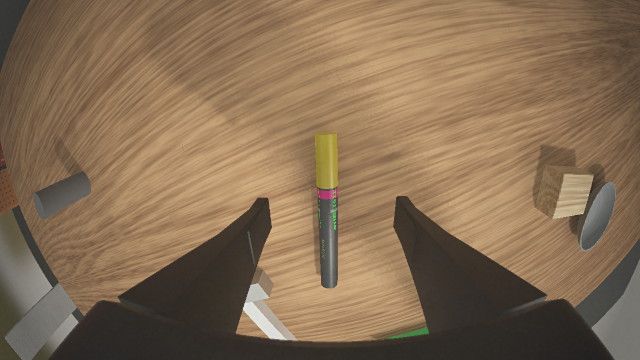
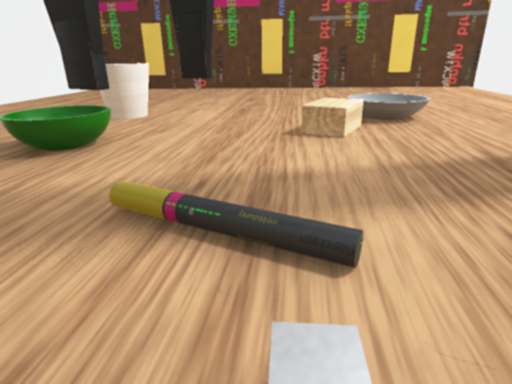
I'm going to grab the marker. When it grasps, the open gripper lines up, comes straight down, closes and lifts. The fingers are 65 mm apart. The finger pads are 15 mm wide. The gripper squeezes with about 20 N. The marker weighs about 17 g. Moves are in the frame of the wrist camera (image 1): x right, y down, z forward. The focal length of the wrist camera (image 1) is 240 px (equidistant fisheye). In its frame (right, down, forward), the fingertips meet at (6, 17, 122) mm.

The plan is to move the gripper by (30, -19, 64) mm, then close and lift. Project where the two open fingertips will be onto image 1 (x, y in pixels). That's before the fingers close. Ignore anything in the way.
(324, 177) and (405, 177)

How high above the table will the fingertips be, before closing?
4 mm

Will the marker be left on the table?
Yes

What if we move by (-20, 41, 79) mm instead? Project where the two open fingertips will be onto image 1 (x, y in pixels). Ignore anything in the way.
(268, 246) and (342, 247)

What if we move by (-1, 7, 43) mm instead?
(282, 215) and (374, 214)
